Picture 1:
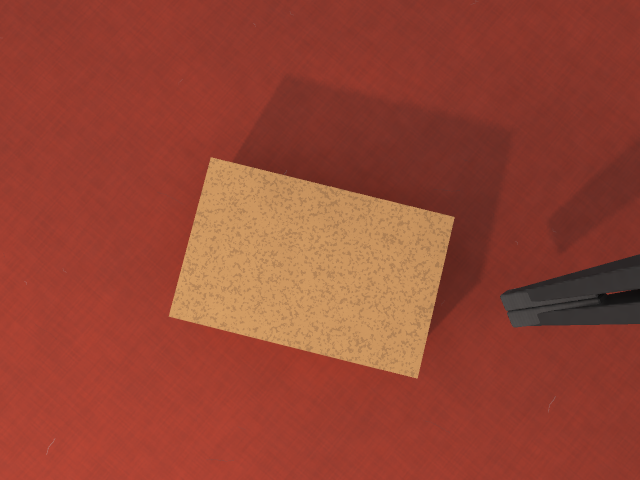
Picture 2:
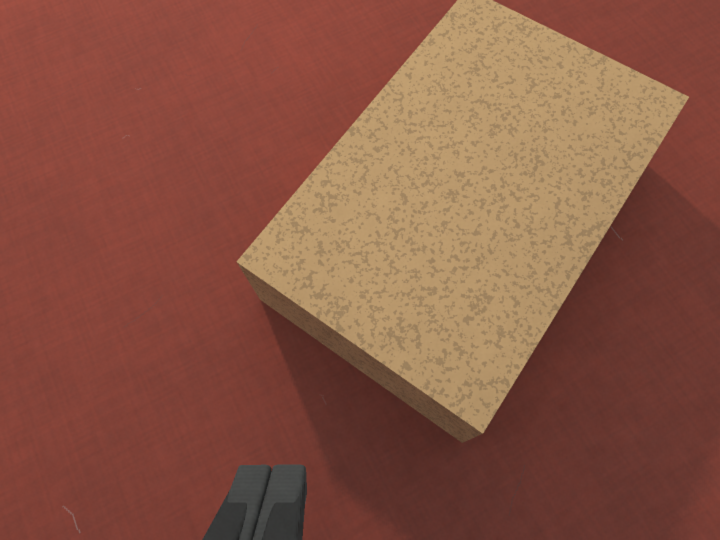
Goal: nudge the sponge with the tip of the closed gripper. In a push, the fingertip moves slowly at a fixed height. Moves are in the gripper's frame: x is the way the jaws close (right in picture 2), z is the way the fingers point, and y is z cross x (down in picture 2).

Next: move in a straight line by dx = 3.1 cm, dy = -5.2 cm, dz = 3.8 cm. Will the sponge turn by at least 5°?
Yes
